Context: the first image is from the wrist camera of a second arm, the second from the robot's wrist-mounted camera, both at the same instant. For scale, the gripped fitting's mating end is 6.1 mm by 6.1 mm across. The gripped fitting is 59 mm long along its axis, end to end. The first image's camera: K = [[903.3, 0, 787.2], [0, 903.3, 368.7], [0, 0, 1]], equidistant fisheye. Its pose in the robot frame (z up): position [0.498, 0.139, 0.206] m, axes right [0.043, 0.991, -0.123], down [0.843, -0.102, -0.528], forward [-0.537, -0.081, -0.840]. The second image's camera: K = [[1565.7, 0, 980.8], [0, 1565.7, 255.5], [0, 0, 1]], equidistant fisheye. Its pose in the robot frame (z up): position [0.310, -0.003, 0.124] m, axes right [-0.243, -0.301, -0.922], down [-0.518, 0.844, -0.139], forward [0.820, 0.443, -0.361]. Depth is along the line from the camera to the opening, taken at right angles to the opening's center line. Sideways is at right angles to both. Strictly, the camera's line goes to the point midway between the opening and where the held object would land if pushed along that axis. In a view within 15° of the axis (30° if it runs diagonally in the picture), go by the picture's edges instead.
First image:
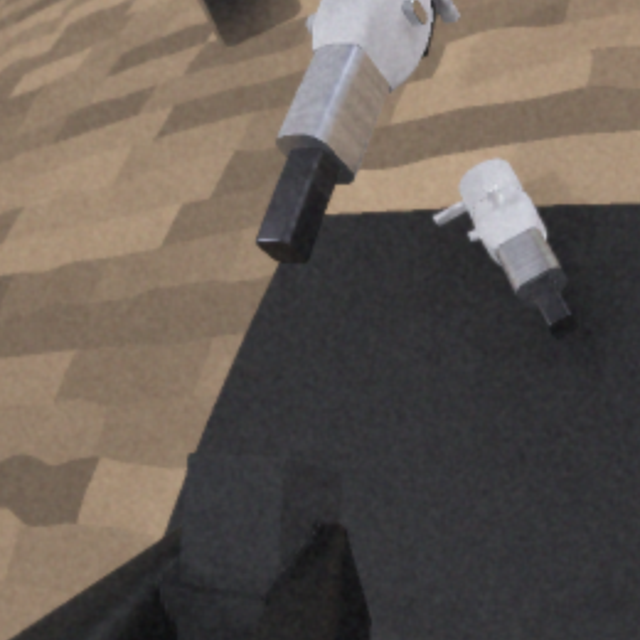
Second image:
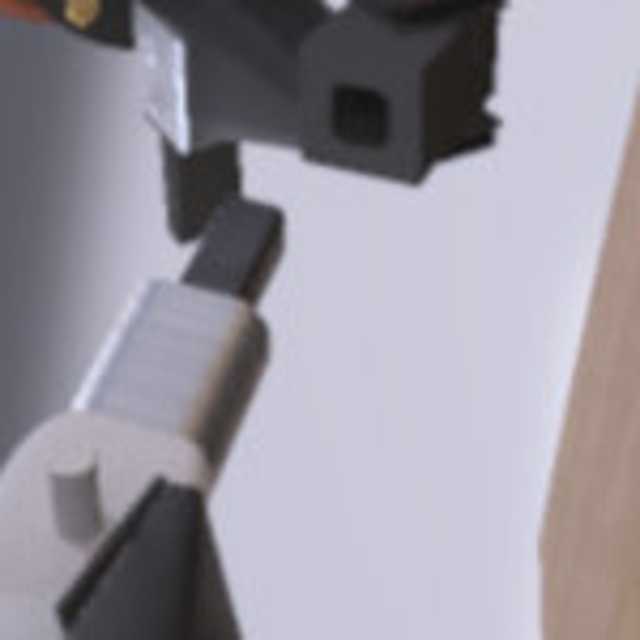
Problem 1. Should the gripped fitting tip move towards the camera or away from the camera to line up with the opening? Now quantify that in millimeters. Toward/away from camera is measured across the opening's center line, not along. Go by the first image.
Towards, 3.5 mm

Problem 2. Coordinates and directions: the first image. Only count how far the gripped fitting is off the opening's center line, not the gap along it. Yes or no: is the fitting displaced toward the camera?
No

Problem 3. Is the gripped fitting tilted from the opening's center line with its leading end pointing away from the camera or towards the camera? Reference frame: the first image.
Towards

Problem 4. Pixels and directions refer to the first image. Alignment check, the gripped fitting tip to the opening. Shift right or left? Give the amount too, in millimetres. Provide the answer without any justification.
Right, 1.6 mm

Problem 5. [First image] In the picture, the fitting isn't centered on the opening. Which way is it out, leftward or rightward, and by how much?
Leftward, 1.6 mm

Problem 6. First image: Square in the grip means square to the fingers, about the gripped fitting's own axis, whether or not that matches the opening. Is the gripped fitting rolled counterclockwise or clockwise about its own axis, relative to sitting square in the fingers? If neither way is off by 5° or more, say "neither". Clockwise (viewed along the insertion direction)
Clockwise

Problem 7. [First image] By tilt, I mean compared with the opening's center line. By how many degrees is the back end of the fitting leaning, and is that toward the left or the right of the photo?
9°, toward the right.

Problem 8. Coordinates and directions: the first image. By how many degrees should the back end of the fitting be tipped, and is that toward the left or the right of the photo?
9°, toward the left.
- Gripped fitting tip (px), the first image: (281, 252)
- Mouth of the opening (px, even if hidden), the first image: (266, 463)
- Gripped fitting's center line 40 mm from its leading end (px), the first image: (379, 12)
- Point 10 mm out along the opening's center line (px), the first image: (275, 379)
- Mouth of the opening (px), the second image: (359, 117)
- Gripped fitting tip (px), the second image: (254, 225)
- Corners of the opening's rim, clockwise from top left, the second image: (329, 80), (389, 93), (389, 153), (329, 139)
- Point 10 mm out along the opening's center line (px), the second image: (317, 162)
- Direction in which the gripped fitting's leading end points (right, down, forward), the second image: [-0.02, -0.62, 0.78]
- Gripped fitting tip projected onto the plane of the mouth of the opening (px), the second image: (377, 92)
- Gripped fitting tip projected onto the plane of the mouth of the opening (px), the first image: (253, 465)

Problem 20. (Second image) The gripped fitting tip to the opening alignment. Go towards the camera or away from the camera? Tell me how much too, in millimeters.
Away, 3.8 mm

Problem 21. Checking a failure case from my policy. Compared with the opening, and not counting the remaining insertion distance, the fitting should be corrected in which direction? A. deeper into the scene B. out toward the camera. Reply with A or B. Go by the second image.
A
